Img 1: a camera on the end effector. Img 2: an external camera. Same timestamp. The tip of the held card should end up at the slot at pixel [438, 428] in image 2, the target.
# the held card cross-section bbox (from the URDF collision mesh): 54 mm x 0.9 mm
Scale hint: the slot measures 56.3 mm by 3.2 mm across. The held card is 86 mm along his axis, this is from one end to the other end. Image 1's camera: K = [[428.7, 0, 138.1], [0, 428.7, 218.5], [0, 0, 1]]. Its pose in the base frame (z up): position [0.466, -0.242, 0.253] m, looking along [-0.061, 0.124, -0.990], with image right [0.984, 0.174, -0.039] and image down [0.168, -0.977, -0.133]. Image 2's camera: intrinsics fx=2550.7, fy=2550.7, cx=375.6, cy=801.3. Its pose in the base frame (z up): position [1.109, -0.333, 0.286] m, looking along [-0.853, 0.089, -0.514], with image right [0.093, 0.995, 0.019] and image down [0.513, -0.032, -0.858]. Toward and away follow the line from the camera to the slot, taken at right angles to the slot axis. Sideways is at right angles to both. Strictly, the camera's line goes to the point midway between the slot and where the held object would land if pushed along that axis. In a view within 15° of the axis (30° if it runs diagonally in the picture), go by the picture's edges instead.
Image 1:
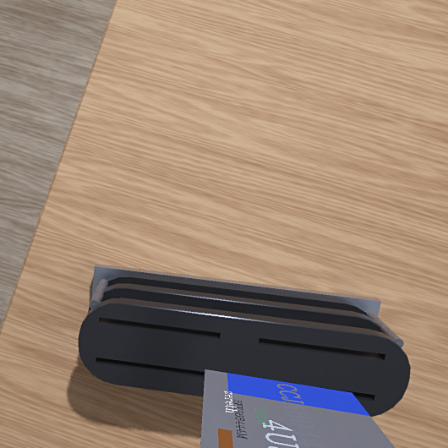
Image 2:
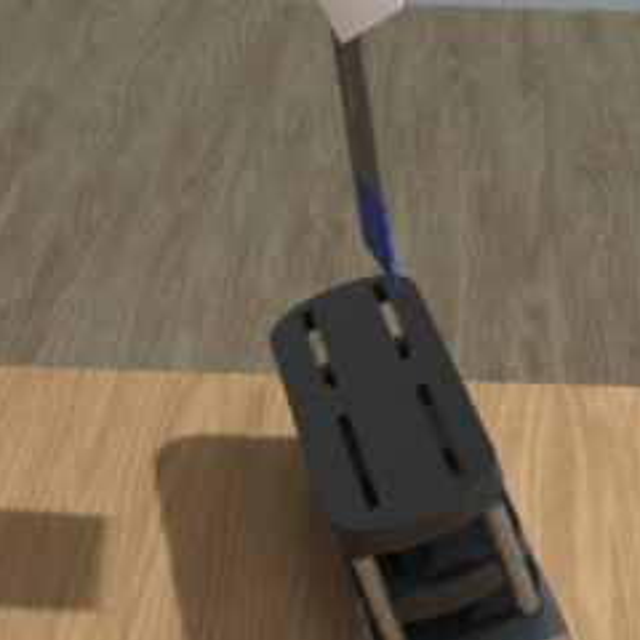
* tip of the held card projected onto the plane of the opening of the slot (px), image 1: (259, 339)
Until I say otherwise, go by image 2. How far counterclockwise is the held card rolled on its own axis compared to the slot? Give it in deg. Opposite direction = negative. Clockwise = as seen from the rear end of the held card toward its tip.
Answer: +2
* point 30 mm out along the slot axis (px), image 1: (347, 389)
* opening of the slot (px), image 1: (321, 349)
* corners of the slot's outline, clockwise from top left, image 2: (413, 386), (425, 381), (465, 473), (452, 478)
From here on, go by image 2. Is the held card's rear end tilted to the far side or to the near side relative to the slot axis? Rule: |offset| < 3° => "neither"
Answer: far side
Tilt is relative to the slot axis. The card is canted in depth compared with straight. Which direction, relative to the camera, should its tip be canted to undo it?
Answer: Away from the camera
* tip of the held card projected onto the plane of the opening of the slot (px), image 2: (423, 382)
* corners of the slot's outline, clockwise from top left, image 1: (259, 337), (385, 354), (384, 360), (258, 344)
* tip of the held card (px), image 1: (276, 381)
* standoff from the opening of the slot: 32.9 mm
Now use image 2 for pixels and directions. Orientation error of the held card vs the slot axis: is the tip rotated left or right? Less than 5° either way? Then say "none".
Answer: left
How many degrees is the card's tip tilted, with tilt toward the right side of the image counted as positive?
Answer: -12°
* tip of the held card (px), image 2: (380, 264)
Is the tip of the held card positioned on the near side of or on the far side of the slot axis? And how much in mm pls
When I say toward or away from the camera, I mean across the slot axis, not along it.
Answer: far side, 28.1 mm
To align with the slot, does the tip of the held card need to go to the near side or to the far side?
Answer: near side
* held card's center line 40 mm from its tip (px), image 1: (295, 433)
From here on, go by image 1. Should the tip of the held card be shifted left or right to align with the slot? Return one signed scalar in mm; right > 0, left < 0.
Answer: +22.5
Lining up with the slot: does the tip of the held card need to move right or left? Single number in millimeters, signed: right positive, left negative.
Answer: +22.5
